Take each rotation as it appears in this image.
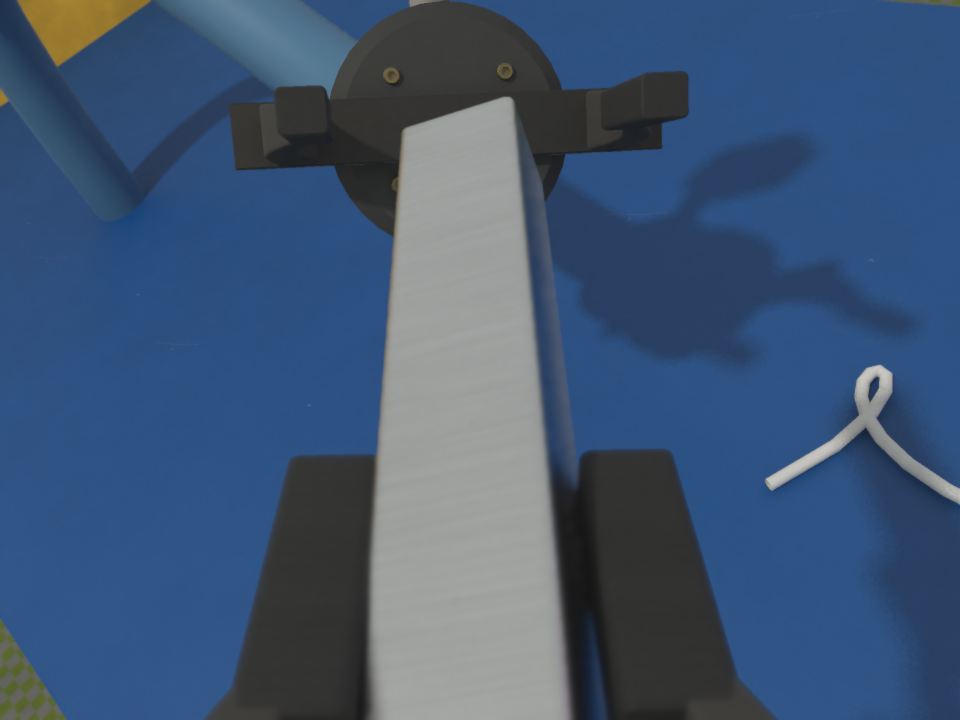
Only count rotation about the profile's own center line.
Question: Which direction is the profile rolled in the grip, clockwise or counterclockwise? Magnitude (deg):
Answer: Counterclockwise, 17.8°
